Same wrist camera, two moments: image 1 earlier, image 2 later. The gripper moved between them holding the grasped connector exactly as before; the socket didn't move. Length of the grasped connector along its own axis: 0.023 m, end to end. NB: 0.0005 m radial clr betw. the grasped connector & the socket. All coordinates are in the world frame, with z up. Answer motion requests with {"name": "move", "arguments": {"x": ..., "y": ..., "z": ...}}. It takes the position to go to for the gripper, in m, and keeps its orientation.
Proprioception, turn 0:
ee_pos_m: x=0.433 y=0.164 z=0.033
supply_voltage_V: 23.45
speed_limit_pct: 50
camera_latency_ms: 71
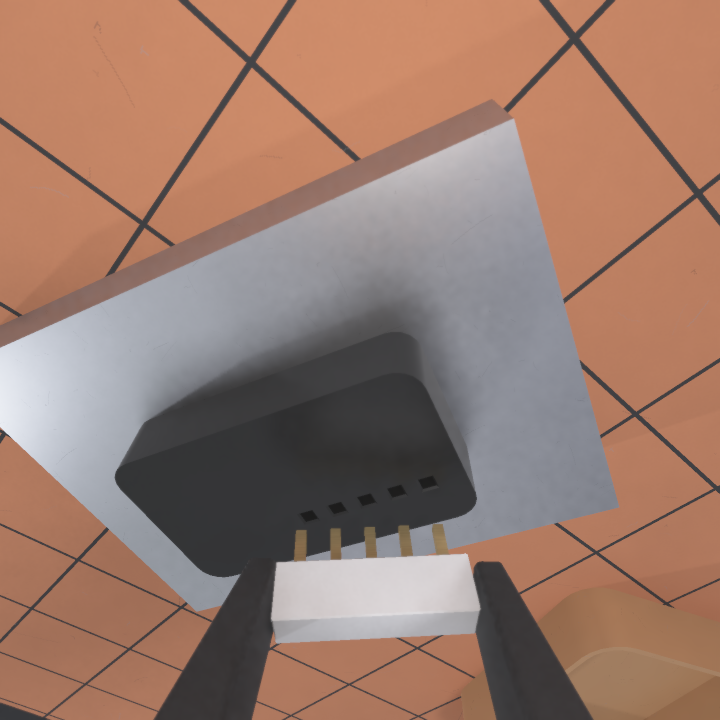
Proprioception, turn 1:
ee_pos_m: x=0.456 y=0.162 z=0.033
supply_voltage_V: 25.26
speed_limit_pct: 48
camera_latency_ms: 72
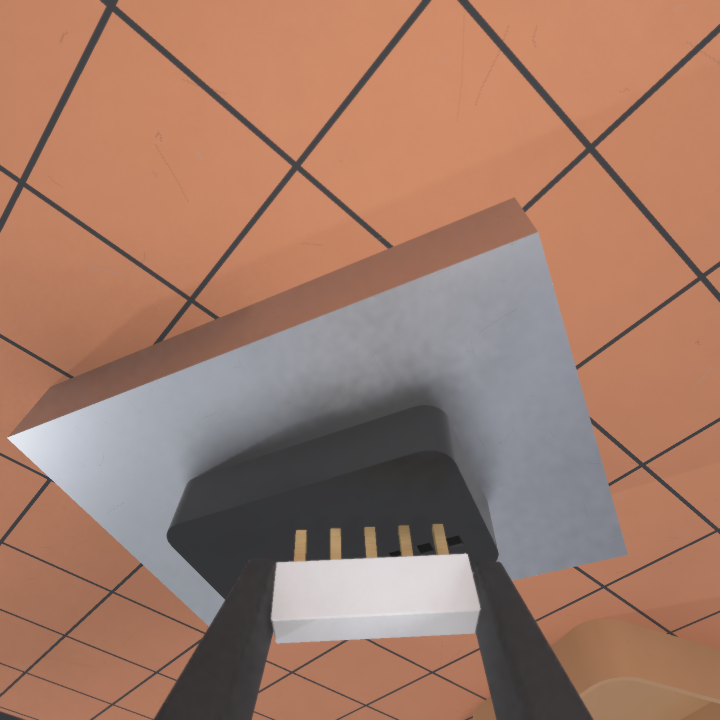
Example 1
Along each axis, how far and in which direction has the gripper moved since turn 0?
x=0.023 y=-0.002 z=0.000
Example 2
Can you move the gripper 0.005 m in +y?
{"name": "move", "arguments": {"x": 0.456, "y": 0.167, "z": 0.033}}
